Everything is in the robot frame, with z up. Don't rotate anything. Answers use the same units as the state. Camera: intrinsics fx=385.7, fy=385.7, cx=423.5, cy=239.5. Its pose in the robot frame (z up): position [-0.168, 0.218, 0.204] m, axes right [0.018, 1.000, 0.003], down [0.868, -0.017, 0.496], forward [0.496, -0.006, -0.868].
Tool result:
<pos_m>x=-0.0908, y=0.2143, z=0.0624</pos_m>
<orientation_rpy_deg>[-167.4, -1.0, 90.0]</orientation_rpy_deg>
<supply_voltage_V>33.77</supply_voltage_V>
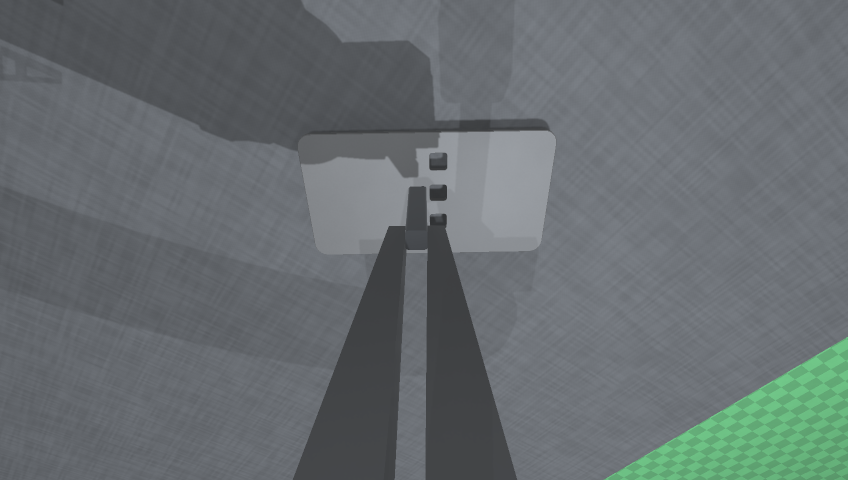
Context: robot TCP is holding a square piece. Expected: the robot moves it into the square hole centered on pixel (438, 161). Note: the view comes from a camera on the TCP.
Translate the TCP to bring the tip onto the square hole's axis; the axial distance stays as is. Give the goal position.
x=-0.1014, y=0.2251, z=0.0624

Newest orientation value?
[-167.4, -1.0, 90.0]
